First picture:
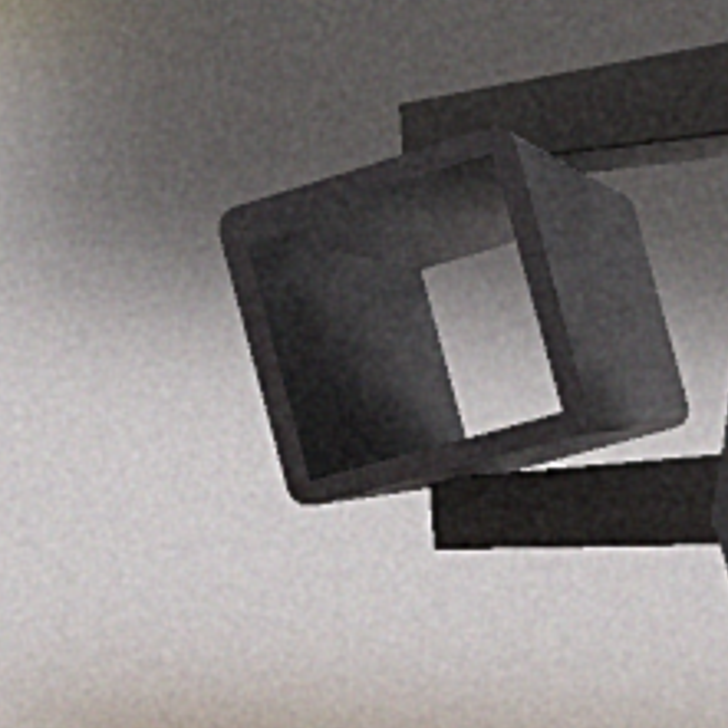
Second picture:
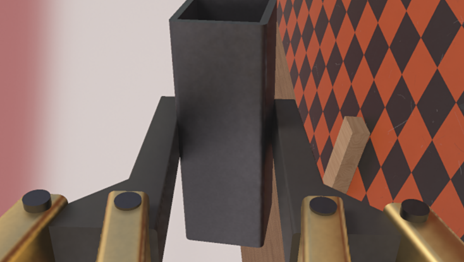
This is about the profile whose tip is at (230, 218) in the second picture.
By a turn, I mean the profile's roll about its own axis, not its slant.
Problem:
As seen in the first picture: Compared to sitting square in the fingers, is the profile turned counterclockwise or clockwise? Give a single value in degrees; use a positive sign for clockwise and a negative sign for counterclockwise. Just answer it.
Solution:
-10
